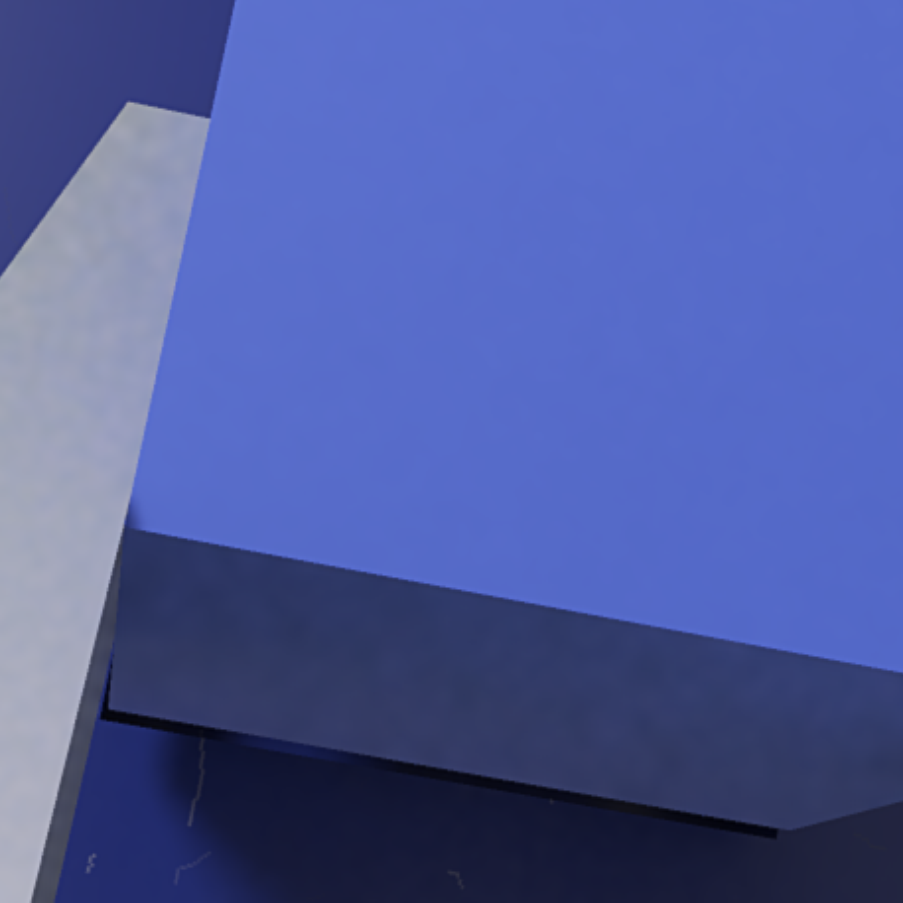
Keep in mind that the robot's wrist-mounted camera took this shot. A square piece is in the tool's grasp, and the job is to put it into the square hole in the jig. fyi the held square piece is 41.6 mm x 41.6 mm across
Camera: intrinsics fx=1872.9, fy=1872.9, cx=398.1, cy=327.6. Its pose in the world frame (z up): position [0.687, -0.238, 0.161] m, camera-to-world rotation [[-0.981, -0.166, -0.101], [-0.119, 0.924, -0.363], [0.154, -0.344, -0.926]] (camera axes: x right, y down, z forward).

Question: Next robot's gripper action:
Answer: It's lined up and straight, so push it straight in.
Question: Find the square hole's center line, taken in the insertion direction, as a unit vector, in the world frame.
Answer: [0.00, 0.00, -1.00]
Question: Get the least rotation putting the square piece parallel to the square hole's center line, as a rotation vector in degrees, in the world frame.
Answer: [0, 0, 0]
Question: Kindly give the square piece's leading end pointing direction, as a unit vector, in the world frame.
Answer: [0.00, 0.00, -1.00]
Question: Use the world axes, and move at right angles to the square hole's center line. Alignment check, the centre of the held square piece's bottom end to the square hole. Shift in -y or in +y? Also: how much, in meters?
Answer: 0.000 m
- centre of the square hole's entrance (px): (489, 453)
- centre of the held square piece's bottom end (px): (500, 441)
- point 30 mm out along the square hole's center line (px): (607, 285)
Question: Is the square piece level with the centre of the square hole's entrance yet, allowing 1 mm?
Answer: no
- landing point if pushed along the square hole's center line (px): (488, 458)
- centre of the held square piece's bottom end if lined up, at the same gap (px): (501, 435)
